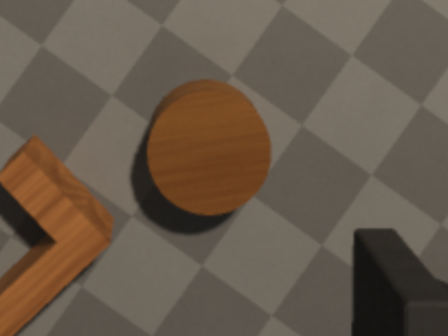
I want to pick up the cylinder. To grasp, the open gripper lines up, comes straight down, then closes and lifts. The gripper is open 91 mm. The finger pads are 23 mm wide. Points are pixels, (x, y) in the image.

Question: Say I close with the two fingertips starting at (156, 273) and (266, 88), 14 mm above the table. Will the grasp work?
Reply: Yes
